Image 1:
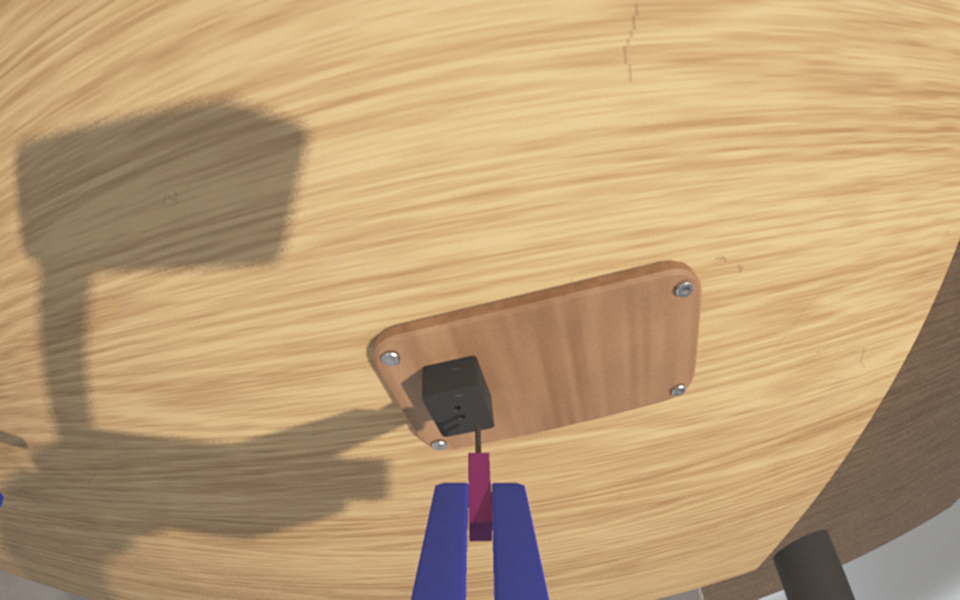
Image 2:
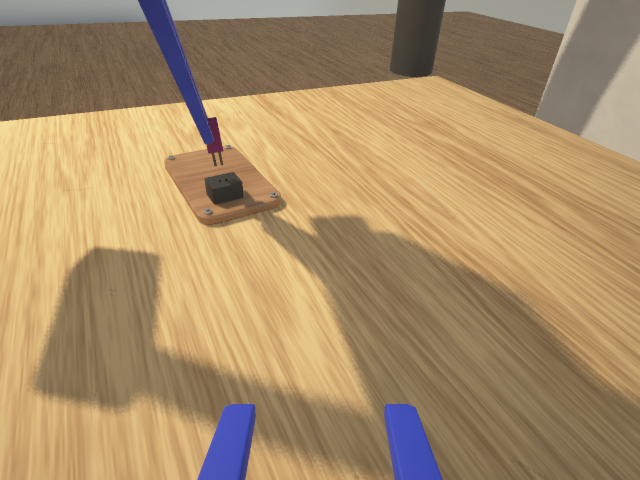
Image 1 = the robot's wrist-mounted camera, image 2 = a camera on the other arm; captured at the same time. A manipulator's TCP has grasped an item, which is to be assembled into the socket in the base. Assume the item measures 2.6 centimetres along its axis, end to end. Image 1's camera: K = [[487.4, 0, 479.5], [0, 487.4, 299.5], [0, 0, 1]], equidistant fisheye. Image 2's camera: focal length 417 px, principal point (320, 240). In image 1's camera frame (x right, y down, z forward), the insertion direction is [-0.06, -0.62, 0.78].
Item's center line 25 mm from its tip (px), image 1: (480, 527)
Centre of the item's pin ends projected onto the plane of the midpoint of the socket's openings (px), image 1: (475, 408)
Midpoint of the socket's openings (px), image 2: (223, 180)
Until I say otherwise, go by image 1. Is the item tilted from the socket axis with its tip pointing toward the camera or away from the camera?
Away
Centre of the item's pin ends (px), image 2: (218, 165)
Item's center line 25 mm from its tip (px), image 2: (209, 122)
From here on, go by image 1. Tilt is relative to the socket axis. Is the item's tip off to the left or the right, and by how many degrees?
The right, 2°
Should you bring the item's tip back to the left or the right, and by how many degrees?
The left, 2°
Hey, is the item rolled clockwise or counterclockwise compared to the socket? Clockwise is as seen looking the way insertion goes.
Clockwise
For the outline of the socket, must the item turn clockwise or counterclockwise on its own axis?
Counterclockwise
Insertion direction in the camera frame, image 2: [-0.04, 0.80, 0.60]
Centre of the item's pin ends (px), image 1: (477, 433)
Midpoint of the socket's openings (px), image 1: (459, 413)
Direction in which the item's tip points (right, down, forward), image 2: [0.04, 0.76, 0.65]
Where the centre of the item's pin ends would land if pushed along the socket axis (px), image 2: (220, 177)
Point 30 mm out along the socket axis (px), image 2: (217, 127)
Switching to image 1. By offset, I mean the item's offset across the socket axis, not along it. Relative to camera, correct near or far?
Far
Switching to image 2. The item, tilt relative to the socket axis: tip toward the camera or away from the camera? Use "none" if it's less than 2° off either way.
Away
